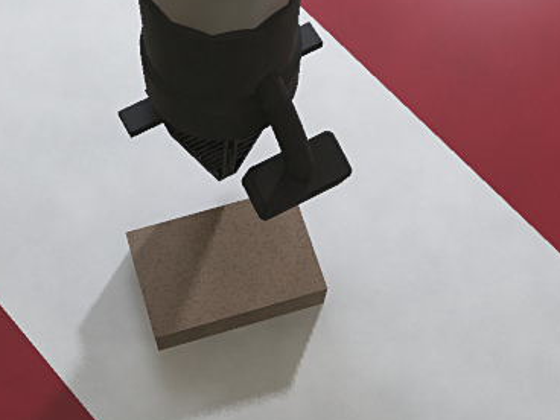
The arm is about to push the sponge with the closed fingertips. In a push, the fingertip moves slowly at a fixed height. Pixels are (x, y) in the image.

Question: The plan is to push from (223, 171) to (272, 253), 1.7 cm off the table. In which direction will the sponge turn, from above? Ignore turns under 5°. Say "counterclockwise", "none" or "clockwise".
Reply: clockwise
